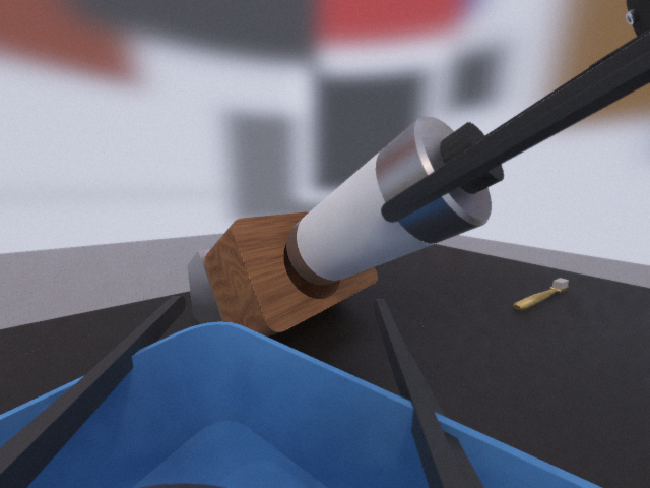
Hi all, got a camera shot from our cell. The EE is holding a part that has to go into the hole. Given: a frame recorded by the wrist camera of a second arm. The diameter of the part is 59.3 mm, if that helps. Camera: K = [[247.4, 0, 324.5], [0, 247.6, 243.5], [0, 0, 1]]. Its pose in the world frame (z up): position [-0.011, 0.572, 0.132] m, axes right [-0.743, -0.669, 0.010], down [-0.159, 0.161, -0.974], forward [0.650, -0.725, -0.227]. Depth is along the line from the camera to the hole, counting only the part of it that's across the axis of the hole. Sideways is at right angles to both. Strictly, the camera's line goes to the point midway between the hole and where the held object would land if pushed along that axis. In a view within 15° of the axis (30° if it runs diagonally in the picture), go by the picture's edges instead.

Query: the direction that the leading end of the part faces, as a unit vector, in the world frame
[0.85, -0.12, -0.51]
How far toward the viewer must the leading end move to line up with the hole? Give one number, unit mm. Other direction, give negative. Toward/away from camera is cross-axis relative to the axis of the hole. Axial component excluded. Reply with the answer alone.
6
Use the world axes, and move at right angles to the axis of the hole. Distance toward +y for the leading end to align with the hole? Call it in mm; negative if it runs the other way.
4
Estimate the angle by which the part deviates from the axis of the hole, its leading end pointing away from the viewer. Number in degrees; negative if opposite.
7
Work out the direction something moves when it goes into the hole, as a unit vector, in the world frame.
[0.84, 0.00, -0.54]
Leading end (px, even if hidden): (316, 251)
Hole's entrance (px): (314, 263)
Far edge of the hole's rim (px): (334, 251)
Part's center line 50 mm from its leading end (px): (354, 229)
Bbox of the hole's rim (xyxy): [283, 231, 340, 298]
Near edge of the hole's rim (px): (290, 278)
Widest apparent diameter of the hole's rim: 71 px
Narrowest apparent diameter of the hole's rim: 52 px
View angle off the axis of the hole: 44°
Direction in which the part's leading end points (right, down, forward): [-0.56, 0.34, 0.76]
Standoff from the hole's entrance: 4 mm
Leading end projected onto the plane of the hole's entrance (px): (313, 253)
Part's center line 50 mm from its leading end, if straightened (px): (358, 225)
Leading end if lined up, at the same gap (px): (317, 261)
